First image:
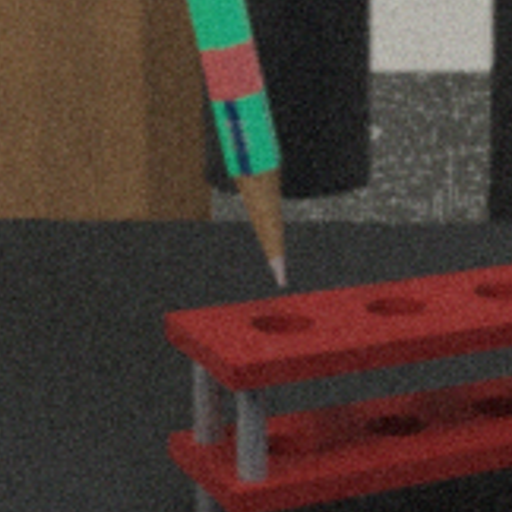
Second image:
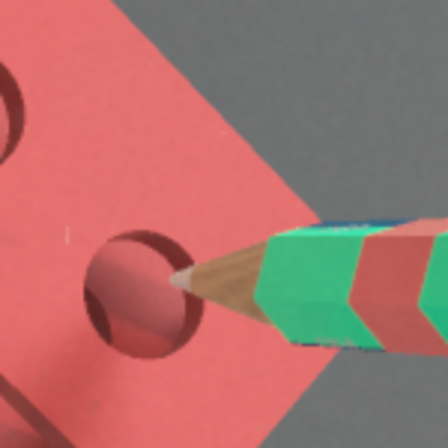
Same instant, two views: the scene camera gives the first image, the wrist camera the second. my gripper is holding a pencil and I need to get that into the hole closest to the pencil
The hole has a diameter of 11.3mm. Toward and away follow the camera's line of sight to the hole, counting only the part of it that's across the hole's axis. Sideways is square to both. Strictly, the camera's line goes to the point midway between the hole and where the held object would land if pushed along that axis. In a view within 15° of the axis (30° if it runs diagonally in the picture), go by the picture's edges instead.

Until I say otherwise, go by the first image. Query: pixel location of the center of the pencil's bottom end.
(282, 285)

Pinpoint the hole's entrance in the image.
(282, 323)

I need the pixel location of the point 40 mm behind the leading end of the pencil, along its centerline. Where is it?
(230, 63)

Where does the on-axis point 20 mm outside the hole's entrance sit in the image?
(280, 213)

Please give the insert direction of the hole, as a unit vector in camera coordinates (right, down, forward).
[-0.02, 0.95, 0.32]

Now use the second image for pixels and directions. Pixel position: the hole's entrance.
(144, 294)

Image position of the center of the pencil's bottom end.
(174, 279)

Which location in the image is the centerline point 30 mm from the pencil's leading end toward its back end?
(367, 284)

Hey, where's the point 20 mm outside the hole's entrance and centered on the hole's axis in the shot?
(239, 251)

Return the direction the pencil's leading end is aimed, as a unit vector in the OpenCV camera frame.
[-0.42, -0.13, 0.90]

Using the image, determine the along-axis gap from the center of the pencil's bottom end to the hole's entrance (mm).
7.1 mm

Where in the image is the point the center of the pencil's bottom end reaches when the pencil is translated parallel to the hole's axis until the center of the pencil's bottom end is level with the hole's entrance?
(143, 293)

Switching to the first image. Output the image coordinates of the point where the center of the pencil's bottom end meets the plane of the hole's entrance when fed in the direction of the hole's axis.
(283, 323)

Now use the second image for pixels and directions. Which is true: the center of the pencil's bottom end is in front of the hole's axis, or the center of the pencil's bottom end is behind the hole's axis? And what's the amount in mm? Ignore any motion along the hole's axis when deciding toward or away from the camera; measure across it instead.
In front, 0.1 mm

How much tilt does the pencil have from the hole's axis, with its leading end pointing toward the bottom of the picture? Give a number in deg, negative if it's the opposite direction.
-12
